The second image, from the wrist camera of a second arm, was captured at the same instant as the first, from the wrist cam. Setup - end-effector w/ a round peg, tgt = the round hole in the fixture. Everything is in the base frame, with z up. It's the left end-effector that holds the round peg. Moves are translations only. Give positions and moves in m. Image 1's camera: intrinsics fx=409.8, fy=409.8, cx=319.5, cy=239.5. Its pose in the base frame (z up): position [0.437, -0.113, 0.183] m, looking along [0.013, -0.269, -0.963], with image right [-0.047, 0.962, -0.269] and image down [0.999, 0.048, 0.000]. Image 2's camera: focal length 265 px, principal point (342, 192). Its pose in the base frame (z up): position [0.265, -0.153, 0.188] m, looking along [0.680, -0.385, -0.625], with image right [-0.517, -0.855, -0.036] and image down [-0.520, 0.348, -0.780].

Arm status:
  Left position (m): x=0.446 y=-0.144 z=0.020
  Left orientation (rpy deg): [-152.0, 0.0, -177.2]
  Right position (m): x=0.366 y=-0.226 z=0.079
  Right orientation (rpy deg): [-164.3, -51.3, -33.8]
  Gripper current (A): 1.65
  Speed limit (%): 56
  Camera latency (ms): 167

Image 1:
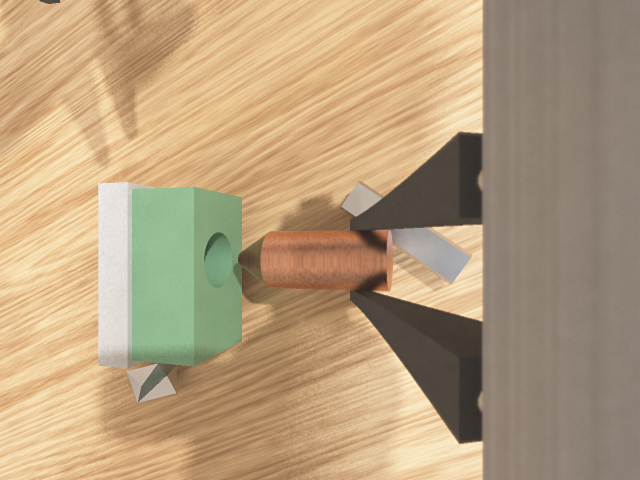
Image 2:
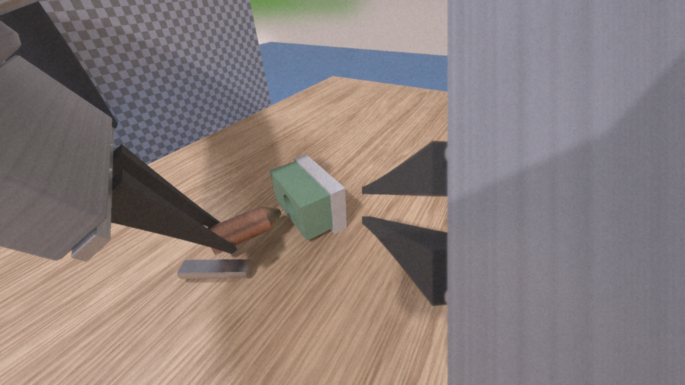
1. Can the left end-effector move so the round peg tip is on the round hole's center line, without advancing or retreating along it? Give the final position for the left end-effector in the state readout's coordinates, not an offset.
x=0.446 y=-0.144 z=0.021
